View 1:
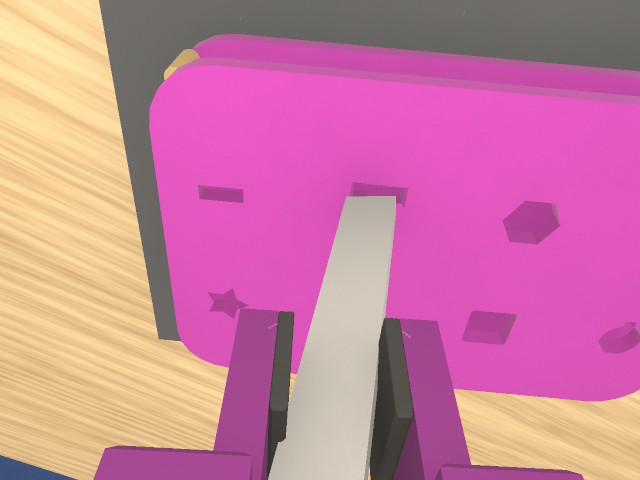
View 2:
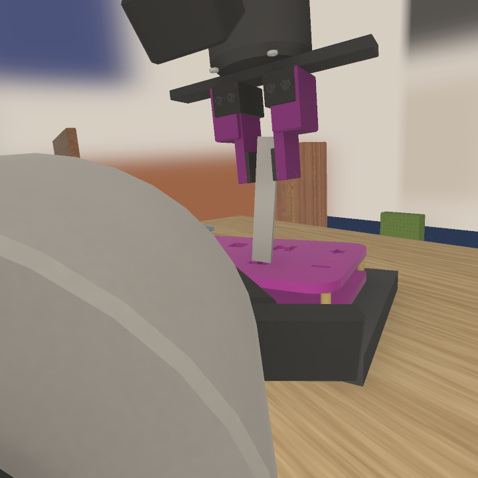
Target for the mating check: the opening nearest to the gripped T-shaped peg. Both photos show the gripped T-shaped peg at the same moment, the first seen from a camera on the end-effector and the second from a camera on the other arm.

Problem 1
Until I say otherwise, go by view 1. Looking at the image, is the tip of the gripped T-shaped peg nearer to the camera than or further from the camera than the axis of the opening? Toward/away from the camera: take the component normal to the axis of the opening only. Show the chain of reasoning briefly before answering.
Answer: View 1: tip at (371, 217), opening at (376, 208)
View 2: tip at (263, 258), opening at (261, 261)
Let g be the gap along the axis, d the offset away from view 1's camera, and s the offset to the right in view 1
s ≈ -1.2 mm
In view 1 it looks 2.1 mm out along the axis: 0.55 g + 0.83 d + 0.01 s = 2.1
In view 2 it looks 1.5 mm out along the axis: 0.97 g + 0.25 d + 0.07 s = 1.5
Solving: g = 1.2 mm, d = 1.8 mm
So: further

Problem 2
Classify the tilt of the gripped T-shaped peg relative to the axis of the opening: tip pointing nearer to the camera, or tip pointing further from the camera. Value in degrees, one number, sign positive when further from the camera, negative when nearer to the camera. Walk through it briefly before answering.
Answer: If it were straight, the gripped T-shaped peg would be seen about 34° from end-on
It's seen about 31° from end-on
Its tail end leans 34 - 31 = 3° nearer to the camera, so its tip points further from the camera
So: 3

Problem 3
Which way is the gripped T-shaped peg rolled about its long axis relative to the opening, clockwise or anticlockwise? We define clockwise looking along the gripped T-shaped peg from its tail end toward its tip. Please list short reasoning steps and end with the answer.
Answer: Across its tip, its midline runs from (348, 217) to (396, 217)
Matched to the opening, that would run from (348, 213) to (396, 221)
So it's rolled about 11° anticlockwise
So: anticlockwise
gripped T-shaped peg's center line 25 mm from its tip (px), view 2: (265, 220)
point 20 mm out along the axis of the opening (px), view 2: (259, 230)
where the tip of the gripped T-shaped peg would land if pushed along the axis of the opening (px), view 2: (263, 260)
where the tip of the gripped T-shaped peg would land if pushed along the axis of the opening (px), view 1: (371, 214)

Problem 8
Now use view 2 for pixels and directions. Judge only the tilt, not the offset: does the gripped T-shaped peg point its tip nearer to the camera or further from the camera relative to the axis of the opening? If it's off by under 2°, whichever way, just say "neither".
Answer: further

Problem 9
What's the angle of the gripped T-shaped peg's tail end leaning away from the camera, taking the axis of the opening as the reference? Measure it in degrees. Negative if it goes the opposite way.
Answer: -5
